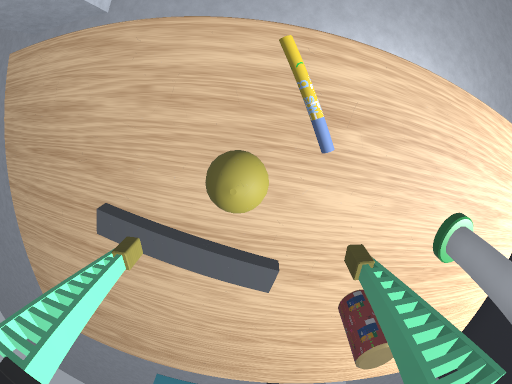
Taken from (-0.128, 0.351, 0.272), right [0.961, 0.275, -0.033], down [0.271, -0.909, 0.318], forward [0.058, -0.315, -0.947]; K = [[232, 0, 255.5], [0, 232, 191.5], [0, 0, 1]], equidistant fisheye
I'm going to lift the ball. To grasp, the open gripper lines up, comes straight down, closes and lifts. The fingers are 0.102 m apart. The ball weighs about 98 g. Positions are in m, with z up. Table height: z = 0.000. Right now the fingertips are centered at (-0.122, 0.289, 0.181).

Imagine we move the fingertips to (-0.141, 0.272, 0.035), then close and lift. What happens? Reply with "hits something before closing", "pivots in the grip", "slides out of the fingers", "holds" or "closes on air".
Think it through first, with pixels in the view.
Open fingertips: (186, 185) and (279, 186)
Their height above the table: 0.035 m
Way in: clear.
The fingers overlap it by 0.033 m from their tips.
Width at the pads: 0.067 m
Once gripped, the pads press on it about 5° from head-on.
Weight: about 98 g
Center of mass: (237, 181), 0.005 m horizontally from the middle of where it's gripped
The pads can hold that.
Answer: holds

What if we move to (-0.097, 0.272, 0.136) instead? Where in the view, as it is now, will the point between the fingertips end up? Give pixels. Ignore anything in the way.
(274, 245)

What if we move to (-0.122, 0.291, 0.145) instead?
(246, 218)

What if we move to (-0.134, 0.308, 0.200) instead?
(213, 233)

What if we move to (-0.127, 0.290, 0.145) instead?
(238, 217)

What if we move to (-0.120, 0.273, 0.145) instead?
(241, 243)

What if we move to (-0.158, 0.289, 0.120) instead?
(198, 191)

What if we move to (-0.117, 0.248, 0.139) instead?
(238, 267)

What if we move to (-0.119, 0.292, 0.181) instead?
(247, 251)
